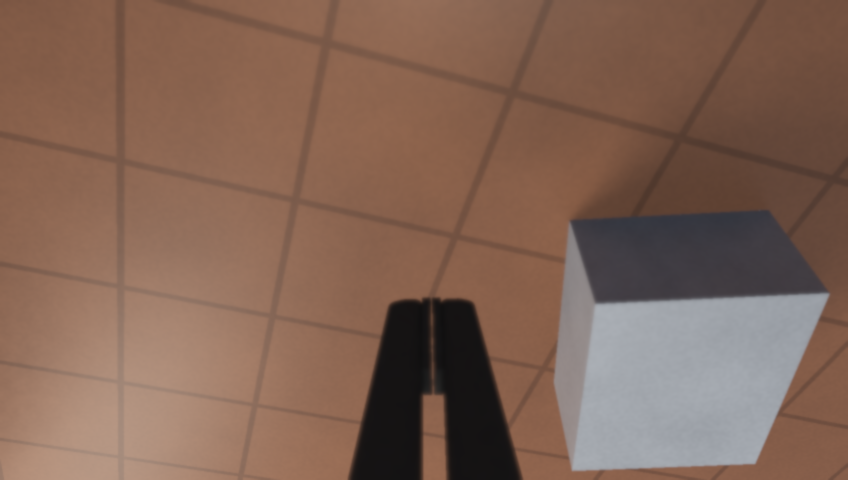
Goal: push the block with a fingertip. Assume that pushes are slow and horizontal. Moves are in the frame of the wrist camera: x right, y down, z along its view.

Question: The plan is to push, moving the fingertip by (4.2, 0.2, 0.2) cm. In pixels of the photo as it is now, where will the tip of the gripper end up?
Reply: (686, 321)

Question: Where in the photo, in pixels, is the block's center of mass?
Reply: (665, 346)

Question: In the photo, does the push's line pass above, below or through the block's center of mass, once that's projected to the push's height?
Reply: Above it

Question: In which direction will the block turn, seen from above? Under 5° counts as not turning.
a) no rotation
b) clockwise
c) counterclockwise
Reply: b

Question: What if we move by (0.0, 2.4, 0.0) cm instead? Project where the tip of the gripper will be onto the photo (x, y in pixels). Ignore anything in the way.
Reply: (431, 456)

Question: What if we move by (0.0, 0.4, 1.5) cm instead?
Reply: (430, 322)
